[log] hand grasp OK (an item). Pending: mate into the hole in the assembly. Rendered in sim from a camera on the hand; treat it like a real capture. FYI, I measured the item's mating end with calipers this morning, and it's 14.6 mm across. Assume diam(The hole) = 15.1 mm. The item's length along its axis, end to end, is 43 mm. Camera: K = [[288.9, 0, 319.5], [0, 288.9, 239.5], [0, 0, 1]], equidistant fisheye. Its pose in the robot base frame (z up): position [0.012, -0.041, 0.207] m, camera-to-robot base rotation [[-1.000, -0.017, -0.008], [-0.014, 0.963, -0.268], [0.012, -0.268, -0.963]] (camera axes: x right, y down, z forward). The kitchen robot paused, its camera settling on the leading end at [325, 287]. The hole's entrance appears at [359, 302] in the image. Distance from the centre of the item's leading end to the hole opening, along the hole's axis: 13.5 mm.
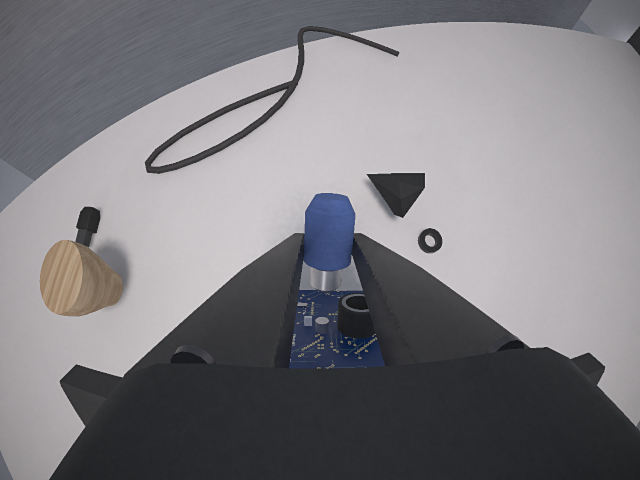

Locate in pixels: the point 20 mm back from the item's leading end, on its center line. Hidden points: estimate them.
[328, 247]

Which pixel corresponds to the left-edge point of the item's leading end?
[314, 286]

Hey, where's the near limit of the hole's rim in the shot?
[360, 309]

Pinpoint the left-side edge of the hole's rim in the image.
[345, 301]

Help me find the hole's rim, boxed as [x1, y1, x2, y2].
[345, 295, 374, 309]

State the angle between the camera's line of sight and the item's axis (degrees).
61

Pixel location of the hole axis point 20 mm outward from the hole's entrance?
[362, 267]

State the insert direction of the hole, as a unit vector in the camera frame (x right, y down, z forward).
[-0.02, 0.95, 0.30]

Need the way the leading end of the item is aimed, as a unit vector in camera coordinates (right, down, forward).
[-0.06, 0.94, 0.34]

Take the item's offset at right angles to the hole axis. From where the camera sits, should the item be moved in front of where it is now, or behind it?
behind

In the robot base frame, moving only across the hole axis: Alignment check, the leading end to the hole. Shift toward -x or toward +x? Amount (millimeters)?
19 mm -x

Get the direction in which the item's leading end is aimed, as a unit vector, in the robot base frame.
[0.04, 0.81, -0.58]

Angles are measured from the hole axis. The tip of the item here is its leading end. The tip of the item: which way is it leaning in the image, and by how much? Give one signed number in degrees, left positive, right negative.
2°

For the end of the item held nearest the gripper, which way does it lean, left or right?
right

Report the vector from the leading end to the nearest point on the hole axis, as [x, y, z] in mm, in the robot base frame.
[-18.7, -4.9, -7.5]
